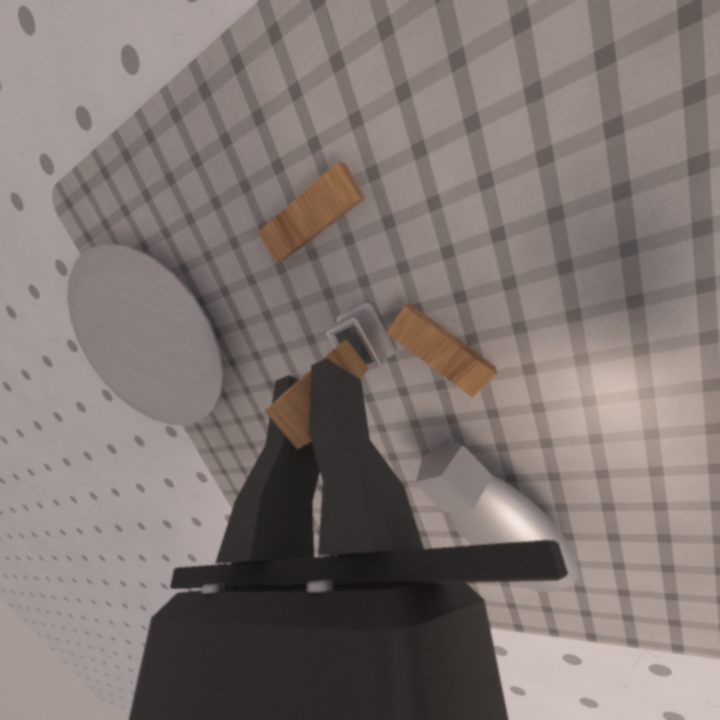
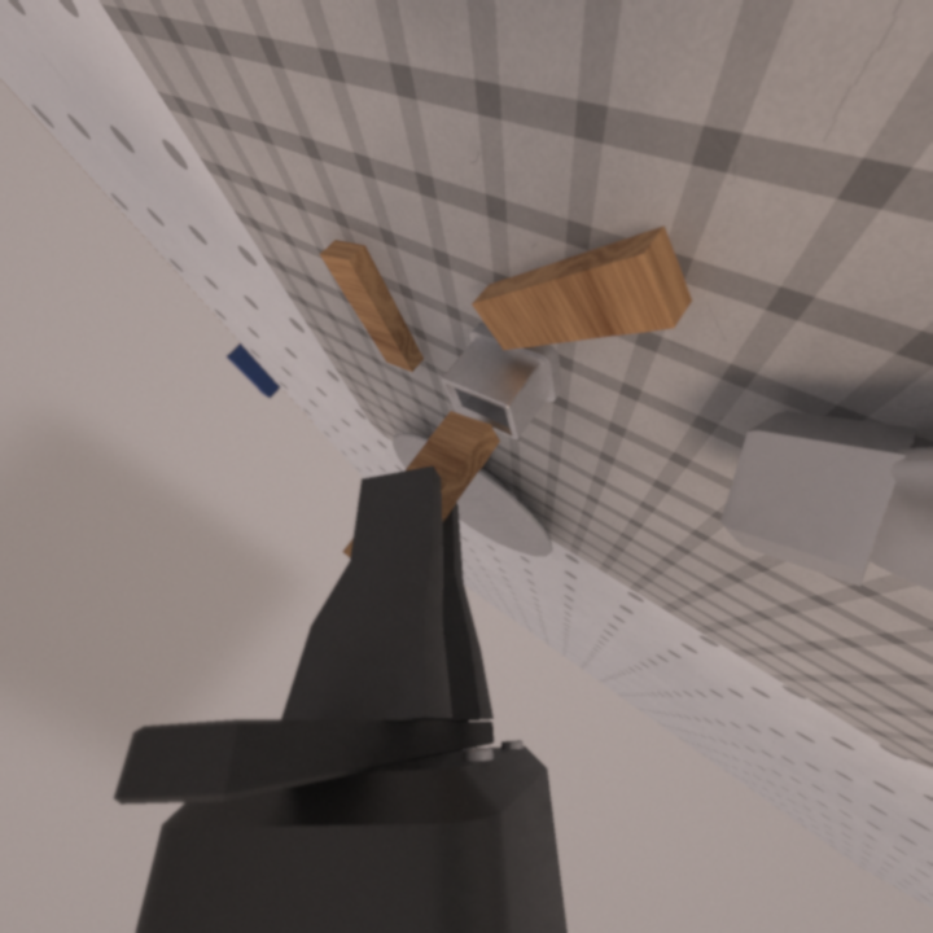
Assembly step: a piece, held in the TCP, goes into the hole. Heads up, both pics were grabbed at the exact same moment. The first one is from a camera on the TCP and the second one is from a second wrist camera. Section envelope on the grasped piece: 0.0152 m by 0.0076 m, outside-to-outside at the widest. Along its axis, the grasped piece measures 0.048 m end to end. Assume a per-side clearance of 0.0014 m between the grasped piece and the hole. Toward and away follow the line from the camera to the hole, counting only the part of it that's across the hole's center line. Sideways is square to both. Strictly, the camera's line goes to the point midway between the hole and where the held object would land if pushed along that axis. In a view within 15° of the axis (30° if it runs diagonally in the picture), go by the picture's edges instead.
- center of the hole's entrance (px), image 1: (352, 349)
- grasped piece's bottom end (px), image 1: (351, 358)
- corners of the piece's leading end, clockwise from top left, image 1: (333, 348), (346, 339), (369, 368), (356, 376)
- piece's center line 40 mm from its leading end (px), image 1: (302, 410)
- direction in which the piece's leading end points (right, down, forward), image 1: [0.36, -0.41, 0.84]
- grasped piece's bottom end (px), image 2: (475, 425)
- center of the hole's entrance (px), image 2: (479, 410)
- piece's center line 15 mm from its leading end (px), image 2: (444, 467)
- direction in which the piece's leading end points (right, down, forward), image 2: [0.57, -0.78, 0.25]
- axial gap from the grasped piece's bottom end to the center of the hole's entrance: 0.49 cm
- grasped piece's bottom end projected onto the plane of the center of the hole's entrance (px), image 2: (485, 412)
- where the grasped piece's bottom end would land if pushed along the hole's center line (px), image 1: (355, 353)
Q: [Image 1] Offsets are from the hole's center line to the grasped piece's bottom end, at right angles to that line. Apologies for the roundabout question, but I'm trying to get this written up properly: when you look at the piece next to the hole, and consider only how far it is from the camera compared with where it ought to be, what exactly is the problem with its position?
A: It's too far from the camera
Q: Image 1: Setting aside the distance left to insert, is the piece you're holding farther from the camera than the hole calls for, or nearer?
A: Farther
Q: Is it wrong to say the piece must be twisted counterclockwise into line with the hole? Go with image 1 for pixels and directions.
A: Yes
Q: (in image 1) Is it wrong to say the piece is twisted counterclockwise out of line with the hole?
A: No
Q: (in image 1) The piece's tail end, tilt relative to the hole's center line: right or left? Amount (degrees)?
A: left, 1 degree
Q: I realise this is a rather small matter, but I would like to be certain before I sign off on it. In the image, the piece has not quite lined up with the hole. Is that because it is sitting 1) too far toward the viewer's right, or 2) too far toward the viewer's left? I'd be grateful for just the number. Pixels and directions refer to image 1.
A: 1
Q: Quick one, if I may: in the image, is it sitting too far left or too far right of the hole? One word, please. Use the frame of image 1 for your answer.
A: right
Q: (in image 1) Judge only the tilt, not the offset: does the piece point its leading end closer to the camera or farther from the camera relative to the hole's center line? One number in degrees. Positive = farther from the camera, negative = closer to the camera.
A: -2
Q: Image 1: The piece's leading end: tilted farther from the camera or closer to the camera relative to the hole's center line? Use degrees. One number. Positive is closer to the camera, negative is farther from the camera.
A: 2
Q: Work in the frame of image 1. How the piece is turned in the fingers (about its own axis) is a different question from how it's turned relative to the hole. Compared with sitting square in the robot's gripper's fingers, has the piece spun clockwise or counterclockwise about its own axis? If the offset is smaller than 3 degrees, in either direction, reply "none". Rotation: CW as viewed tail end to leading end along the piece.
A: counterclockwise
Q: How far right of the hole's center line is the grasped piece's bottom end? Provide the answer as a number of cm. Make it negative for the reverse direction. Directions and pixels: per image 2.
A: 0.18
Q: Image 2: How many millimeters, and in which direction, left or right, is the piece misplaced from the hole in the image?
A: 1.8 mm, right
